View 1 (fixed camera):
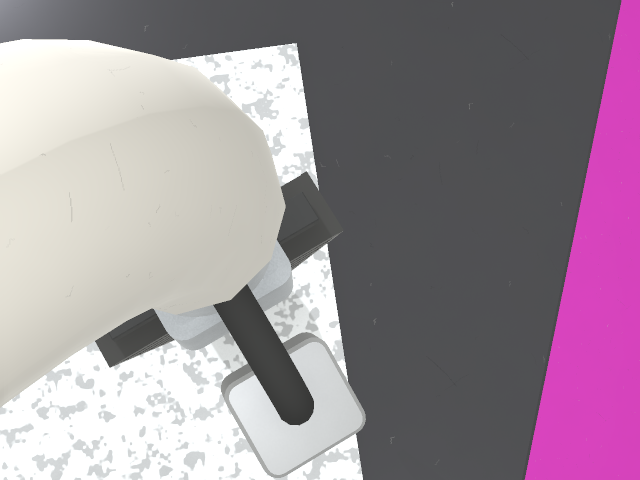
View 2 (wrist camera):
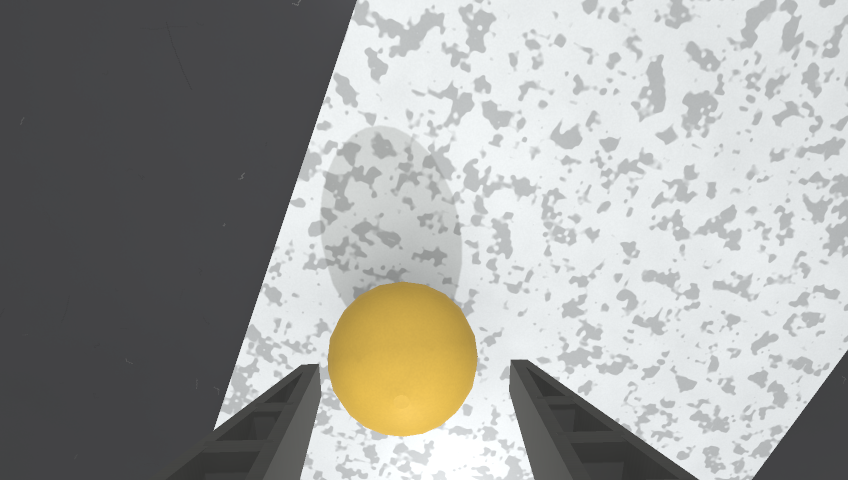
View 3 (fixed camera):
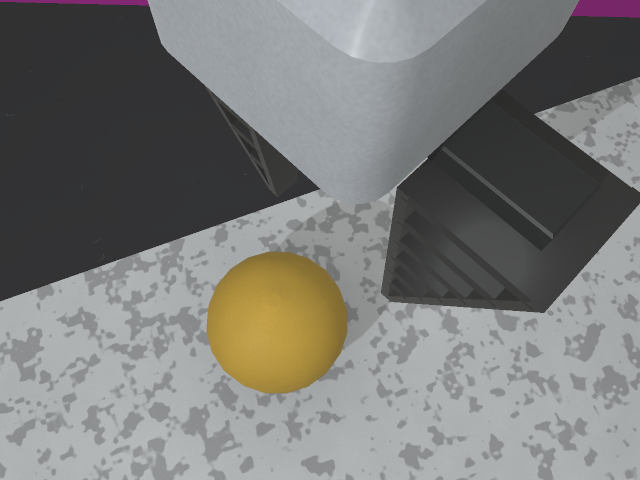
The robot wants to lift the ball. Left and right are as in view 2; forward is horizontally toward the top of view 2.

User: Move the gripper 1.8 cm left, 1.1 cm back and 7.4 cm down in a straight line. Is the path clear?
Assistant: No
